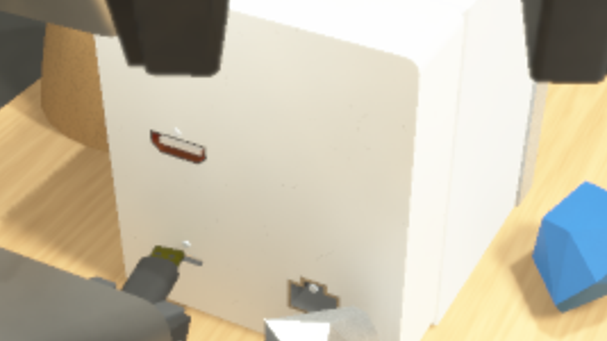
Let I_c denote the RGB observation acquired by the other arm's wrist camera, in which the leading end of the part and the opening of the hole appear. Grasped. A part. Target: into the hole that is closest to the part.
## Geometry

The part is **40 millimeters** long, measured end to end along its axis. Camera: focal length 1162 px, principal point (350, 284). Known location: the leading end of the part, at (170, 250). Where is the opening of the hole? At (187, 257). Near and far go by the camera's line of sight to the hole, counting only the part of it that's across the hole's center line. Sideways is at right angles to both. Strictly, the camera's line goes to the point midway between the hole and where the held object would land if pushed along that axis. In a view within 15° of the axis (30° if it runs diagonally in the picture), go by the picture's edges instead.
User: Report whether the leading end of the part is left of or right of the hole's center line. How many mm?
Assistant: left, 4.3 mm
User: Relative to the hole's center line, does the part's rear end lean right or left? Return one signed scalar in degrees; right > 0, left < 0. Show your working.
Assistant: Tip at (170, 250)
10 mm back along its center line: (155, 275)
If it were straight, that would be at (147, 273)
The difference has a component of 6.6 px right
At about 4.15 px/mm, that's 6.6 / 4.15 = 1.6 mm
Its rear end leans asin(1.6 / 10) = 9° that way, so its tip points left
Final answer: +9
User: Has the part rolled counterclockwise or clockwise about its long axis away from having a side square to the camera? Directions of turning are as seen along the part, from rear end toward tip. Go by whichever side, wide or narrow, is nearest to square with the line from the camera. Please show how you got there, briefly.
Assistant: Across its tip, its midline runs from (154, 247) to (185, 253)
Square to the camera, that would run from (155, 242) to (184, 259)
So it's rolled about 27° counterclockwise
Final answer: counterclockwise
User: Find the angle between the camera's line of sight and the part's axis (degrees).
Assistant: 45°
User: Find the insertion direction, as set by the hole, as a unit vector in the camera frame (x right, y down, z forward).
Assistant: [0.44, -0.58, 0.68]
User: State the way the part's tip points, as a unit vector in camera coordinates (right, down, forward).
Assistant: [0.25, -0.63, 0.74]
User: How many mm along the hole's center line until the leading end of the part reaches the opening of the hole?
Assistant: 1.9 mm
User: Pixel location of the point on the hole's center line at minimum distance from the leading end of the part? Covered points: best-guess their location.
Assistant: (183, 262)
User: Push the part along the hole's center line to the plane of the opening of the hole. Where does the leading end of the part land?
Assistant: (174, 246)
